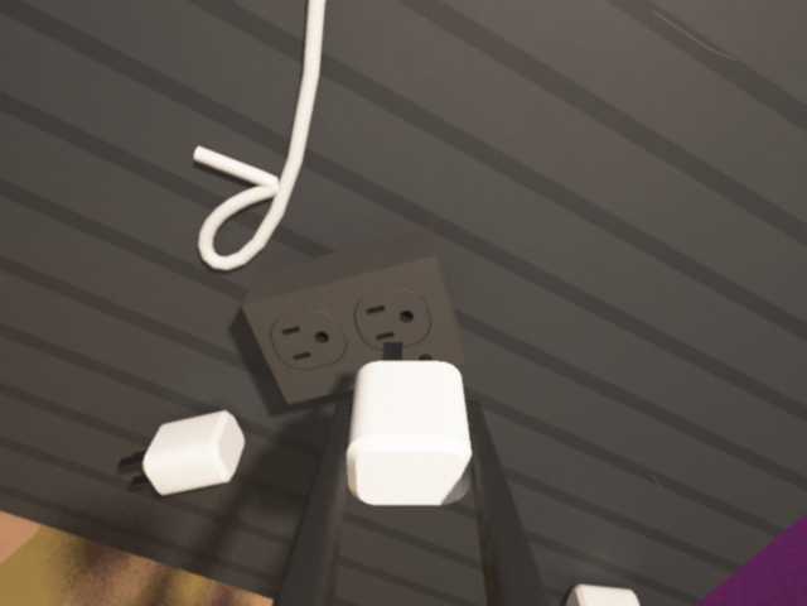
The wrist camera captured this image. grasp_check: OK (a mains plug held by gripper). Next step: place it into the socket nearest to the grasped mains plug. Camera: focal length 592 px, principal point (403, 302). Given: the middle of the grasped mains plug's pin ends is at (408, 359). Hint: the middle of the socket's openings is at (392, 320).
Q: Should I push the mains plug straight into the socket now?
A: Not yet. Roll the mains plug 16° counterclockwise, as seen from its rear end. Shift the mains plug 6.0 mm left and 6.8 mm farther from the camera. Then push it straight in.
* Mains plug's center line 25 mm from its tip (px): (408, 406)
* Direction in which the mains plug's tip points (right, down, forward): [0.00, -0.49, 0.87]
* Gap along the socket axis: 37.7 mm
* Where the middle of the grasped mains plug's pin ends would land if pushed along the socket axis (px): (407, 305)
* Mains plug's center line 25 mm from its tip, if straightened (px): (408, 405)
